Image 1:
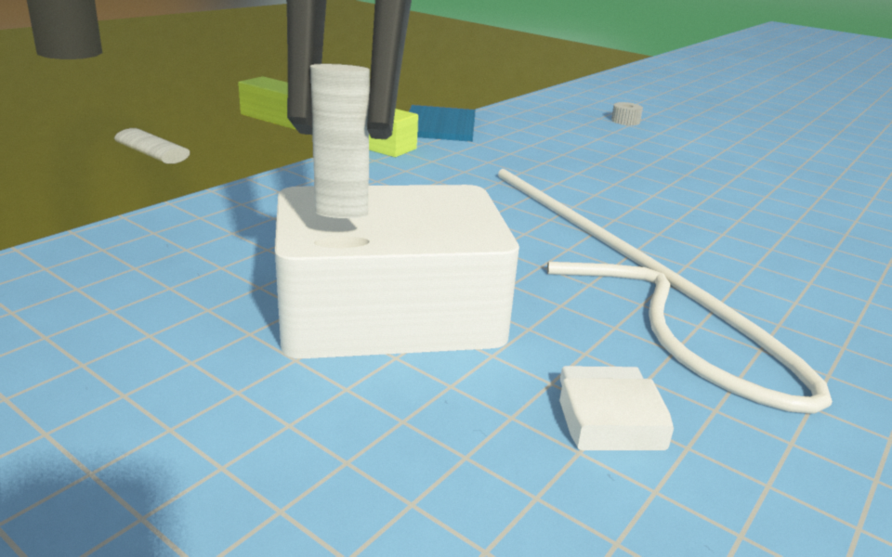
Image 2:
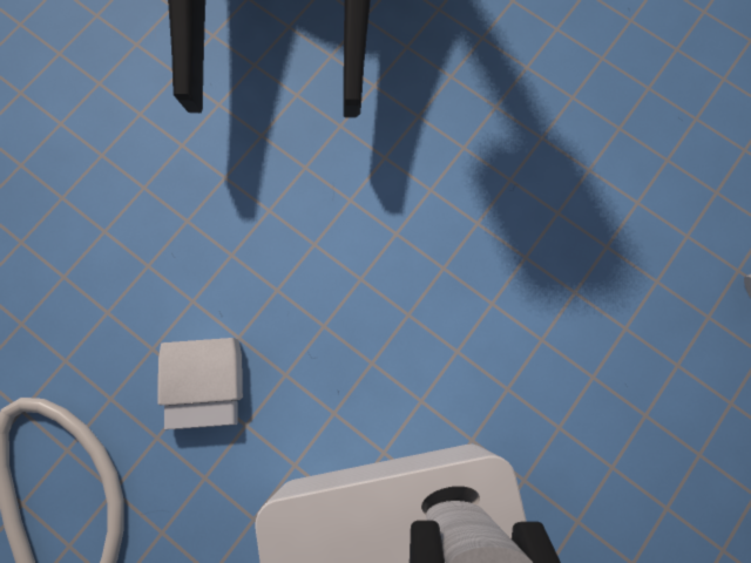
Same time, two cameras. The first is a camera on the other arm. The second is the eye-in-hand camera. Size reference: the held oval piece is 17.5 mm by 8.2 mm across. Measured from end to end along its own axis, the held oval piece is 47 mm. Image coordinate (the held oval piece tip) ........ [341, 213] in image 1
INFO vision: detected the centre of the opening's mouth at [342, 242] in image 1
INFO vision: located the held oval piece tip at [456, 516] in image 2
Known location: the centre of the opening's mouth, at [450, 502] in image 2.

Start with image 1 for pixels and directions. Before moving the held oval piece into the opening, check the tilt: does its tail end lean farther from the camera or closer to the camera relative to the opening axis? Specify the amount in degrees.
0°
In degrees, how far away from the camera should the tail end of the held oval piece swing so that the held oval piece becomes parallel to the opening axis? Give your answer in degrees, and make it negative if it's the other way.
0
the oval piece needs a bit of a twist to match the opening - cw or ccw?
ccw
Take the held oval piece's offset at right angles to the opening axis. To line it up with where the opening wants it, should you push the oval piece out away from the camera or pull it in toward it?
Pull in
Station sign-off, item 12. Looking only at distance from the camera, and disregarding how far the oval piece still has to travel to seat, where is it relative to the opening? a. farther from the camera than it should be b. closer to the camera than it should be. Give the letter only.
a
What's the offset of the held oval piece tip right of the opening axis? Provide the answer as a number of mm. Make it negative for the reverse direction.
0.0
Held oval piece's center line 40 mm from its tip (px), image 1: [340, 91]
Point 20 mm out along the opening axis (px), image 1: [341, 185]
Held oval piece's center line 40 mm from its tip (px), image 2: [484, 558]
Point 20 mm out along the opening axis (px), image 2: [461, 517]
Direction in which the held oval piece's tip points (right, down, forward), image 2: [-0.01, 0.20, 0.98]
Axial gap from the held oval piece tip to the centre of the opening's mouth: 9.7 mm
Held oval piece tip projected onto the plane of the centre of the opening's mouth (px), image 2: [451, 508]
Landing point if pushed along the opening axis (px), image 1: [342, 239]
